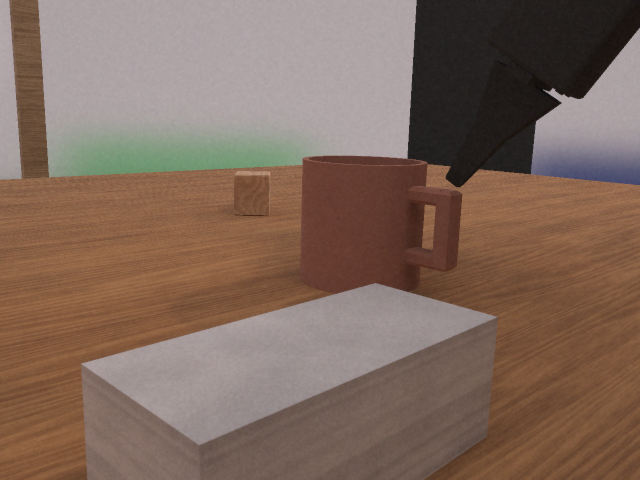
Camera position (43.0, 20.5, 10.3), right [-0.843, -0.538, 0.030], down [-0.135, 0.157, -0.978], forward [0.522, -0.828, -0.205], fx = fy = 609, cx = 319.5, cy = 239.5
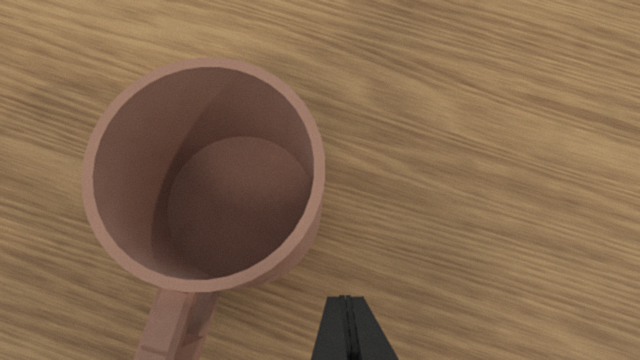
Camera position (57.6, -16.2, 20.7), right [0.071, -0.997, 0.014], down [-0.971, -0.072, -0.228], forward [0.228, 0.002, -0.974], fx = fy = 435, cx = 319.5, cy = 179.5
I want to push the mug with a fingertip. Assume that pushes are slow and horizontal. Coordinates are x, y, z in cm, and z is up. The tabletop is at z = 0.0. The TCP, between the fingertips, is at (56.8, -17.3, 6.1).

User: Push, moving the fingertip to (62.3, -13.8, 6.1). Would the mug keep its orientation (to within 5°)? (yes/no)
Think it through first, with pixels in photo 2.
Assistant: The push goes from (344, 308) to (254, 139).
In photo 2, it goes mostly up.
The center of mass is at (225, 208). Projected to the push's height, it's at (208, 194).
The push's line passes right of the center of mass.
Pushing up, right of the center of mass, turns it counterclockwise.
Answer: no

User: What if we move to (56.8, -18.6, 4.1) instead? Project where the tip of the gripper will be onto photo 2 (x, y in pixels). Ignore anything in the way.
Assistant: (376, 307)

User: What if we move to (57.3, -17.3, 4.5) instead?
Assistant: (342, 292)

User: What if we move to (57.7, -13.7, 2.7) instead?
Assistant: (251, 272)

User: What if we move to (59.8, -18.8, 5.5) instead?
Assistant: (391, 222)

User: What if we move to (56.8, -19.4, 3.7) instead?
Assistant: (395, 308)

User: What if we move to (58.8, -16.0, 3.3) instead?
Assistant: (309, 250)

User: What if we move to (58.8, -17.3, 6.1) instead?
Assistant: (348, 245)
